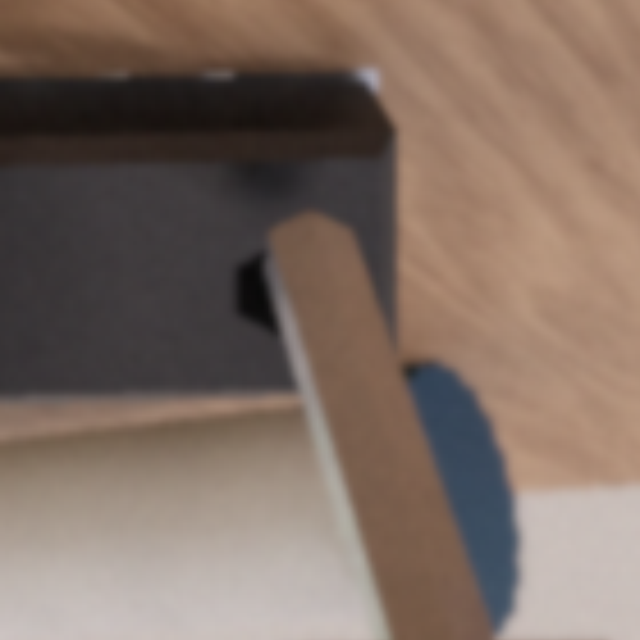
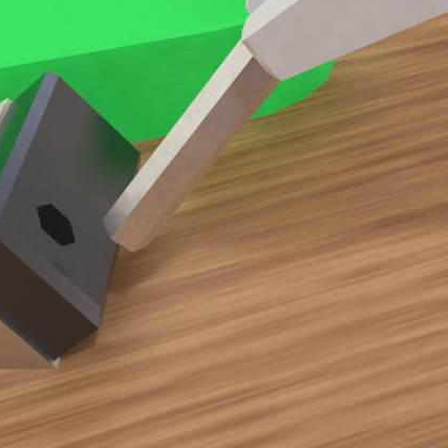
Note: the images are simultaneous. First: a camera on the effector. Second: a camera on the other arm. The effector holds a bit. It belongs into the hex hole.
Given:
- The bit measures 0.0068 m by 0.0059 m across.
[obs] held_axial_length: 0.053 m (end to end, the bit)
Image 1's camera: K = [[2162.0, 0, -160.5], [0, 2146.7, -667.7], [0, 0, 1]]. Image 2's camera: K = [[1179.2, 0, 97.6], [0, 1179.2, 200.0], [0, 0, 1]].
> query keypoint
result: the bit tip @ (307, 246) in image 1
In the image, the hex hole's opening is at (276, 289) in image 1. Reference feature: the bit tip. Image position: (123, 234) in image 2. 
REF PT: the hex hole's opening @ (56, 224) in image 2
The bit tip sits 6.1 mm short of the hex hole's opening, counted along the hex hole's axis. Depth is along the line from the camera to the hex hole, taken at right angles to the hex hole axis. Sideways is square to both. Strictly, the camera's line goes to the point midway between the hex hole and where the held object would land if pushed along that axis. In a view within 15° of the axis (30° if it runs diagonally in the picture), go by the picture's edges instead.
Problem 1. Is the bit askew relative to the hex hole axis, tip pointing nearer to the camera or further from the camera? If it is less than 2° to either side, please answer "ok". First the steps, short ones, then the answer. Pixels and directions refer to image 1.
If it were straight, the bit would be seen about 30° from end-on
It's seen about 42° from end-on
Its back end leans 42 - 30 = 12° further from the camera, so its tip points nearer to the camera
Answer: Nearer
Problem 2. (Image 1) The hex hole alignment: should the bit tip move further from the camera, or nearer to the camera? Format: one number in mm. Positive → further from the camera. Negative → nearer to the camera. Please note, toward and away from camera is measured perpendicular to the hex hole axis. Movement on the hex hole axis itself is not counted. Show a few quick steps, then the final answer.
Image 1: tip at (307, 246), hex hole at (276, 289)
Image 2: tip at (123, 234), hex hole at (56, 224)
Let g be the gap along the axis, d the offset away from image 1's camera, and s the offset to the right in image 1
s ≈ 3.2 mm
In image 1 it looks -1.8 mm out along the axis: 0.51 g + 0.86 d - 0.02 s = -1.8
In image 2 it looks 5.9 mm out along the axis: 0.86 g - 0.32 d - 0.38 s = 5.9
Solving: g = 6.2 mm, d = -5.7 mm
Answer: 5.7
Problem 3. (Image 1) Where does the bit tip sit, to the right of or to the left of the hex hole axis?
Right
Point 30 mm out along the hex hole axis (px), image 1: (385, 550)
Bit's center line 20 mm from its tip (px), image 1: (380, 474)
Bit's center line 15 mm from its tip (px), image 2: (188, 152)
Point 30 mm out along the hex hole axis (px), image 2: (228, 86)
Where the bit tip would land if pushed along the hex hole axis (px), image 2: (90, 260)
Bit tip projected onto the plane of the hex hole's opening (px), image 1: (288, 204)
